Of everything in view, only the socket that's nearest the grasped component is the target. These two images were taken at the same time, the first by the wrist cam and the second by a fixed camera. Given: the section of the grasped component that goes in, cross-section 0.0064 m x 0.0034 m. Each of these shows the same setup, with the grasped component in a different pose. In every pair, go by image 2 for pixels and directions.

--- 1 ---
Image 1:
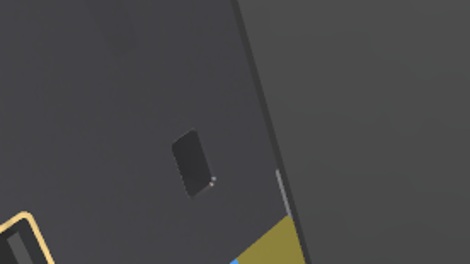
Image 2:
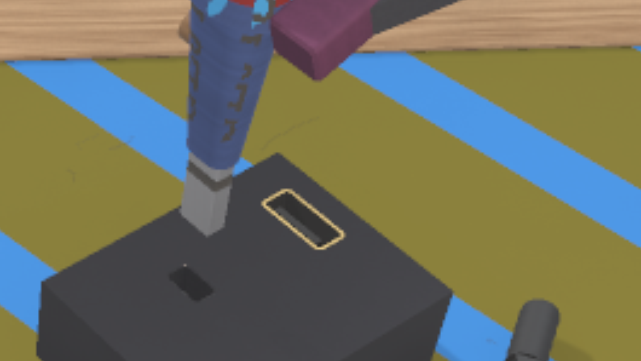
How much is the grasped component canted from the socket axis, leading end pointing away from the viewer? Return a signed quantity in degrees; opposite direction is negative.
0
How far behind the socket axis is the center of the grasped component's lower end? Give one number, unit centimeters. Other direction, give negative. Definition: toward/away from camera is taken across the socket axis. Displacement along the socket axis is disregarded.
0.0
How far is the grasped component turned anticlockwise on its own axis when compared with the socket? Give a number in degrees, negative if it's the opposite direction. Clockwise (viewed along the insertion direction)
0

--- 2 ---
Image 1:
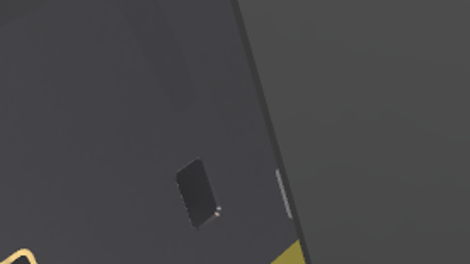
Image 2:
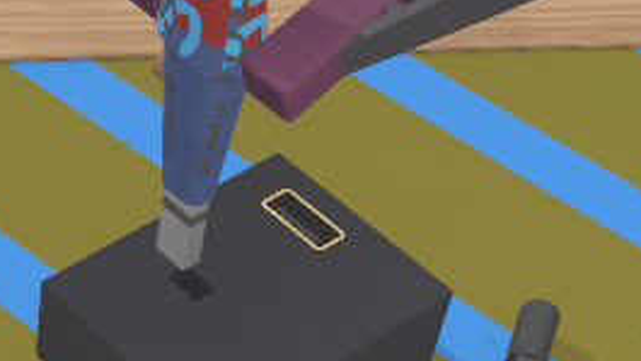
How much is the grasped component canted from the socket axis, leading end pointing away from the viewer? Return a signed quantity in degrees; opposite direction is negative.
0
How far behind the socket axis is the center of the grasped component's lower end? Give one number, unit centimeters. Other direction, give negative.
-0.3
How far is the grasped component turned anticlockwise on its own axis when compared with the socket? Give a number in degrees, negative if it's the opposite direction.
0

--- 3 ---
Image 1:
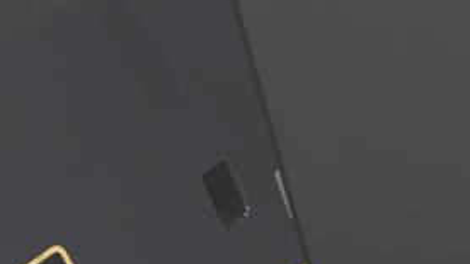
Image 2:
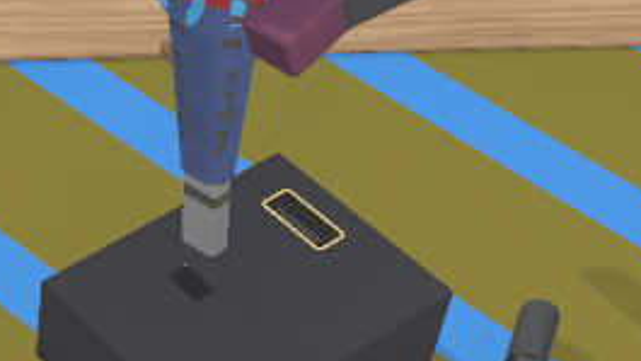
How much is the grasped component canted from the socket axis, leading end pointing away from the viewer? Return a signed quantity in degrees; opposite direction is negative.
-5
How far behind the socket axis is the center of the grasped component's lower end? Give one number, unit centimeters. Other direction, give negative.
-0.1
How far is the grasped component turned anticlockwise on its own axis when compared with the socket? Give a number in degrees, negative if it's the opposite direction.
4
